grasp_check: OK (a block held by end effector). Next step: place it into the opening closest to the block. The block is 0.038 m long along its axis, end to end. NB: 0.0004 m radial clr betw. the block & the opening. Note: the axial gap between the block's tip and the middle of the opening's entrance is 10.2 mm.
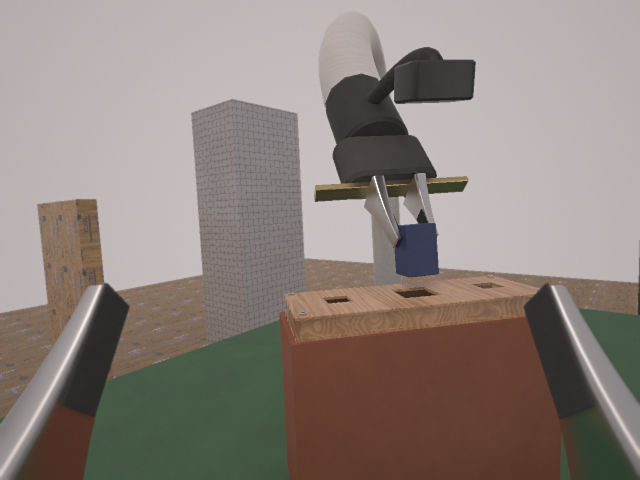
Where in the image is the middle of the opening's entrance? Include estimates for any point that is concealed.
x=415, y=292

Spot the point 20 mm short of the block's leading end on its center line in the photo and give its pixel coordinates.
x=415, y=248

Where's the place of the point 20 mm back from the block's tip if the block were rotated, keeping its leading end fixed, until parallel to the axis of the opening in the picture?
x=416, y=248

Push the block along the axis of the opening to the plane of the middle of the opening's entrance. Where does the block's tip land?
x=417, y=287

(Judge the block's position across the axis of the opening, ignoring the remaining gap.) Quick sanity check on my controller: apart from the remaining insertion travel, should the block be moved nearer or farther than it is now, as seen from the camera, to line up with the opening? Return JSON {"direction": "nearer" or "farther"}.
{"direction": "nearer"}

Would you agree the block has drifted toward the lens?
No

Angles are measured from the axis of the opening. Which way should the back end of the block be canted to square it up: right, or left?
It should be canted right.

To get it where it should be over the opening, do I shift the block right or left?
left
